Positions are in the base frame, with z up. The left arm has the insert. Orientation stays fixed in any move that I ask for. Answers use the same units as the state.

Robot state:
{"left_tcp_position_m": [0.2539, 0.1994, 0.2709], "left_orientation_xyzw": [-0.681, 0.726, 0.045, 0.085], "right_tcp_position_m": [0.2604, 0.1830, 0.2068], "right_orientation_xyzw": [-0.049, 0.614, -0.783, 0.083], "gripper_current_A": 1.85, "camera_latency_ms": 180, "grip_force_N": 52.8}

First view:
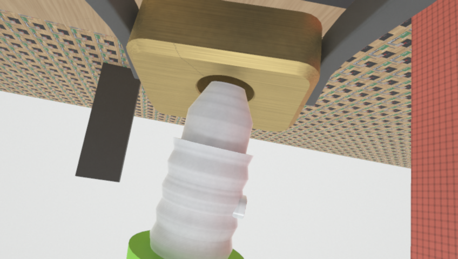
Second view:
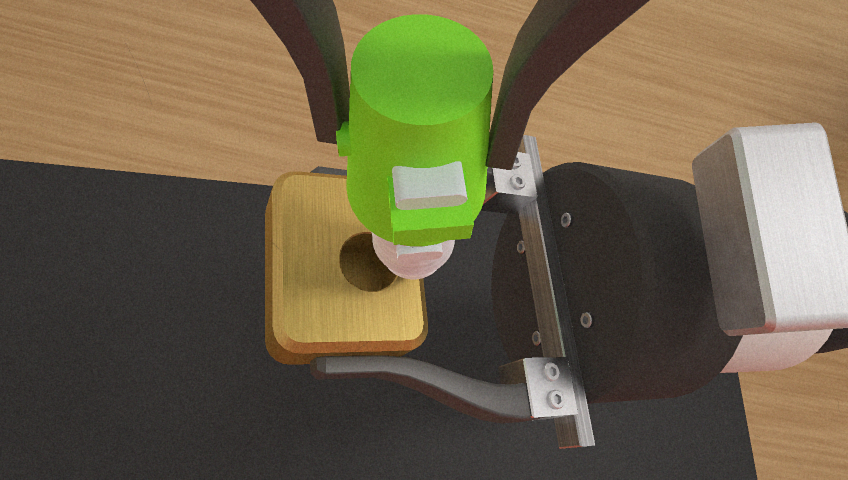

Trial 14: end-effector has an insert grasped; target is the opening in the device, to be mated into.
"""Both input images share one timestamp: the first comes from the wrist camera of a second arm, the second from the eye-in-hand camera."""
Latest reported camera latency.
180 ms
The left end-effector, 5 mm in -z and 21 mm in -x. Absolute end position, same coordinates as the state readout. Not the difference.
[0.2329, 0.1994, 0.2659]
